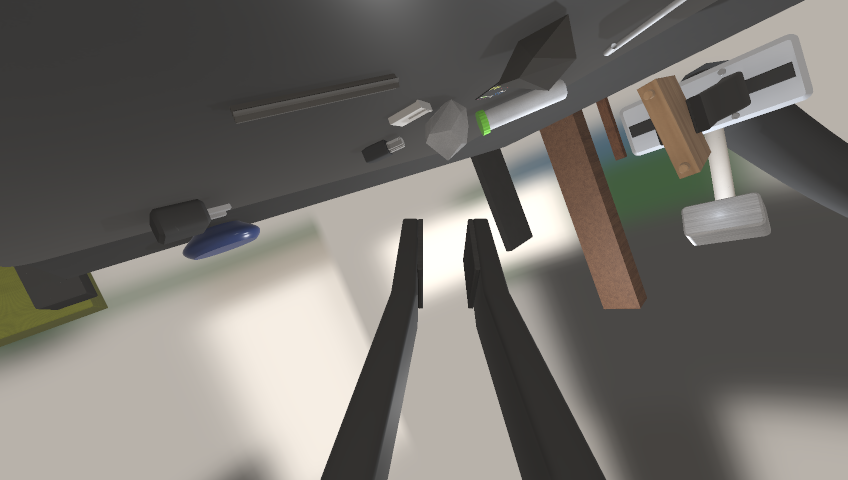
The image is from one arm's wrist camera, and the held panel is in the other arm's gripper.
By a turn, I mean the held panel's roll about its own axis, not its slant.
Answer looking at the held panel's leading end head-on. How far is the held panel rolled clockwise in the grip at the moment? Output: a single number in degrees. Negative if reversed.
-5.8

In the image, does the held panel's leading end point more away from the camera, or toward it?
toward

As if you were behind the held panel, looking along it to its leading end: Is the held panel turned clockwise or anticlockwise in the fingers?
clockwise
